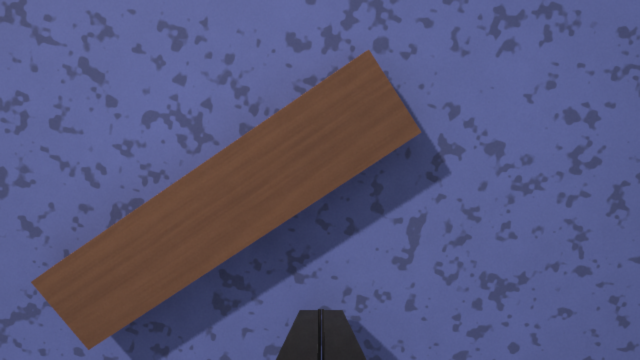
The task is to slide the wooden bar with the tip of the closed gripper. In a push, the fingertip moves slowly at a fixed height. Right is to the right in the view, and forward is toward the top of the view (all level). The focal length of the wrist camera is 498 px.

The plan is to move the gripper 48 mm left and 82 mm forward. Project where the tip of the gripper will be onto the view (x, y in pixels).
(175, 88)

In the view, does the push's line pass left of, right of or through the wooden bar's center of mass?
Right of it

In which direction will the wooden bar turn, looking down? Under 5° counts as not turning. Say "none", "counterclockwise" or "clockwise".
counterclockwise

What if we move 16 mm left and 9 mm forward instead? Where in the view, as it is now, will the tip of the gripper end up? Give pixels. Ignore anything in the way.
(276, 294)
